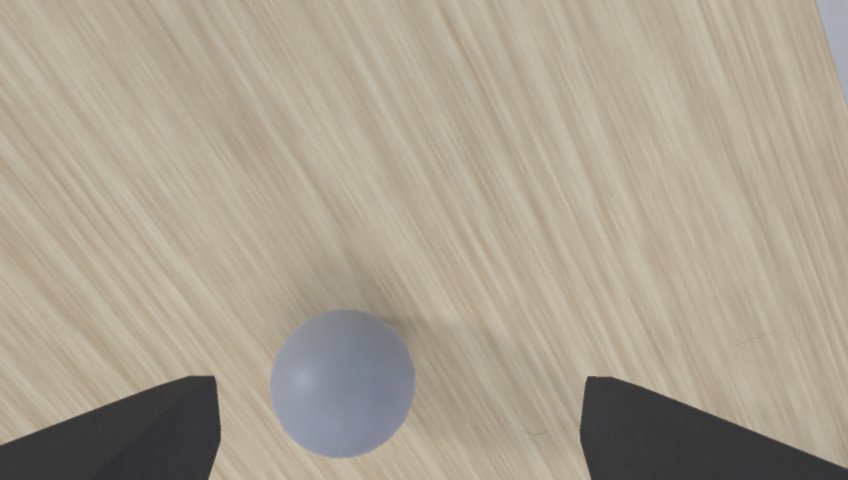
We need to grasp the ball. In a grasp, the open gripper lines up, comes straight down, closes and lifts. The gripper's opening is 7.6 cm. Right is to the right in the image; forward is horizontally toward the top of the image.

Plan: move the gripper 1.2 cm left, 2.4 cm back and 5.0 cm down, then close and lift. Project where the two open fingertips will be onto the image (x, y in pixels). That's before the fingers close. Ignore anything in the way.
(241, 380) and (488, 381)

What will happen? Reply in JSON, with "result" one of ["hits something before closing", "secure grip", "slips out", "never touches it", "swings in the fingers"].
{"result": "secure grip"}
